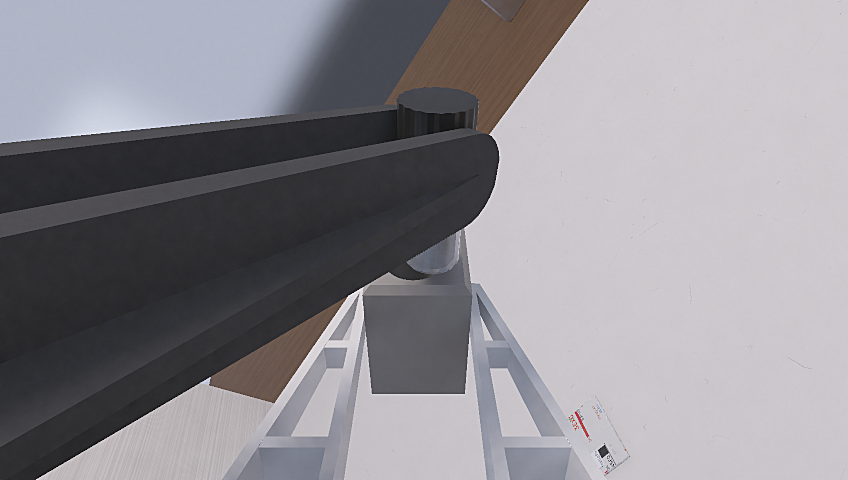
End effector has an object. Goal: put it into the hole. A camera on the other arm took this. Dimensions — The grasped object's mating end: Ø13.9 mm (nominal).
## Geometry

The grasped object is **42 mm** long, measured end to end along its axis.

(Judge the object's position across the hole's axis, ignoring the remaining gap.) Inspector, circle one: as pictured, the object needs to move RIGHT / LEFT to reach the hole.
Left
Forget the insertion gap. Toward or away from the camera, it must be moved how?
Away from the camera
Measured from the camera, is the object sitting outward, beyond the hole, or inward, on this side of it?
Inward
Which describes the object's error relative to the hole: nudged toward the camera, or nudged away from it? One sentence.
It's nudged toward the camera.
